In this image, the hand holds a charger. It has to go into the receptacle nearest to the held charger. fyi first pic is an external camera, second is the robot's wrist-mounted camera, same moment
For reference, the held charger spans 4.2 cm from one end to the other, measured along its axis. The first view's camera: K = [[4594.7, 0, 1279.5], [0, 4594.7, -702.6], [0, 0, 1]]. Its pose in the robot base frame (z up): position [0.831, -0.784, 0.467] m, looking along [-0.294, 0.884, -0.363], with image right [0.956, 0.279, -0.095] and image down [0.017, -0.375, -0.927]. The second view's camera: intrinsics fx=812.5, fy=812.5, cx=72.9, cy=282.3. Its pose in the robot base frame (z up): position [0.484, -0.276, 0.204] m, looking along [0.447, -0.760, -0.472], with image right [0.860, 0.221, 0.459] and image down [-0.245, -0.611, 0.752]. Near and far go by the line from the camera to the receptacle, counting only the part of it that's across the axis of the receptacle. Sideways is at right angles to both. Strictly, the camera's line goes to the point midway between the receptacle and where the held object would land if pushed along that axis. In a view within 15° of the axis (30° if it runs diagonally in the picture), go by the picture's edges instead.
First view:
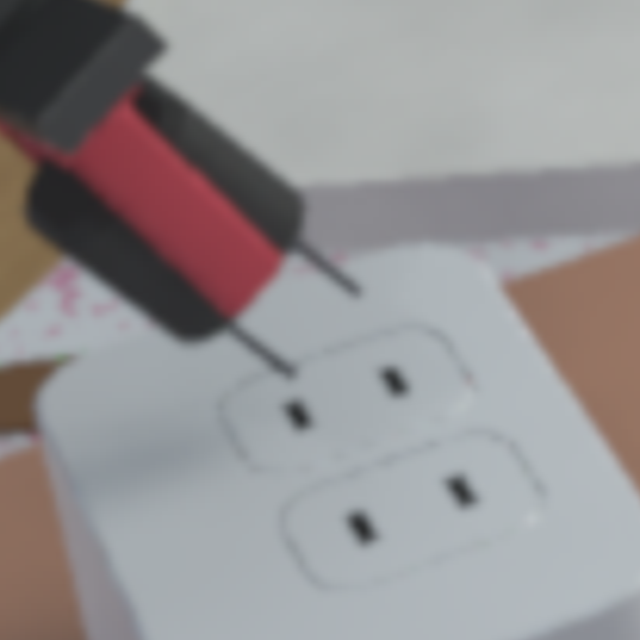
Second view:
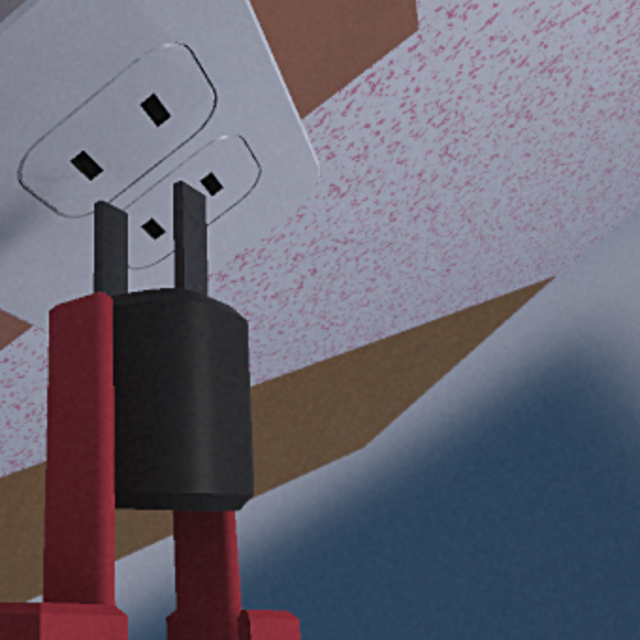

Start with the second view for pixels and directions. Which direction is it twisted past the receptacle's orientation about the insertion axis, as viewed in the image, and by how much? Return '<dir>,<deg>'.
counterclockwise,12
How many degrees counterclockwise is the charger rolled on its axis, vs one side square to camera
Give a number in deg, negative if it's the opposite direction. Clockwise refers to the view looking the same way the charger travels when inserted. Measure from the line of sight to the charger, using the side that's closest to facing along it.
32
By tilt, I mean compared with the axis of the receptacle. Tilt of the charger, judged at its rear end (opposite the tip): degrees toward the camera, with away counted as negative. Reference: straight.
-5°
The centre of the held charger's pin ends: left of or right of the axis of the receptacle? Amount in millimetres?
left, 1.6 mm
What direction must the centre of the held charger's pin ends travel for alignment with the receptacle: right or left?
right
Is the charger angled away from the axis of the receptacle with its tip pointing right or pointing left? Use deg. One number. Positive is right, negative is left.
33
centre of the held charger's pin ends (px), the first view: (319,328)
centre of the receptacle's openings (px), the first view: (346,398)
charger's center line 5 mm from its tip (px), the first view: (292,308)
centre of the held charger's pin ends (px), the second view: (149,197)
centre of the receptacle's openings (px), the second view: (121,138)
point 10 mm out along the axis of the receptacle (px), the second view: (156,186)
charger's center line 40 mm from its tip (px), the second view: (151,494)
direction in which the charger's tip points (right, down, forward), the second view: [0.02, -0.97, 0.26]
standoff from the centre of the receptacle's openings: 10.9 mm
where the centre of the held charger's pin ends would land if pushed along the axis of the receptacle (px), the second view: (111,144)
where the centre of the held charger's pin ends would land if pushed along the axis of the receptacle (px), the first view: (333,401)
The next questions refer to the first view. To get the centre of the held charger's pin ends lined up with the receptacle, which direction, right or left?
right
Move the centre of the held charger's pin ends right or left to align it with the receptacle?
right
